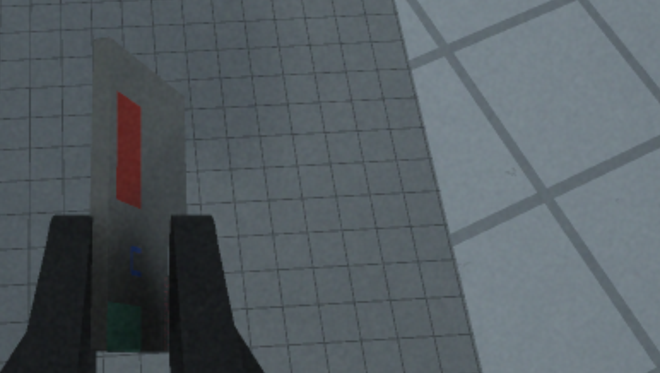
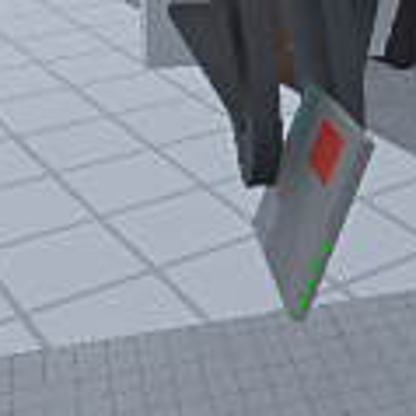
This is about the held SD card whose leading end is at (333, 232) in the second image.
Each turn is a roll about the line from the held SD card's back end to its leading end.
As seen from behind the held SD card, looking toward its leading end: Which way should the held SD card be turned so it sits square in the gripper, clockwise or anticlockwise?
clockwise
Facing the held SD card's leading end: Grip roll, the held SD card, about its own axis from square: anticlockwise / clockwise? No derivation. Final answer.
clockwise
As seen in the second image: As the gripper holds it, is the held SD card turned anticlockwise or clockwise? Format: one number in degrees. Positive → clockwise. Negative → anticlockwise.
+22
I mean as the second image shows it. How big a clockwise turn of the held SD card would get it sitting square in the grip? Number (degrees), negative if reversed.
-22
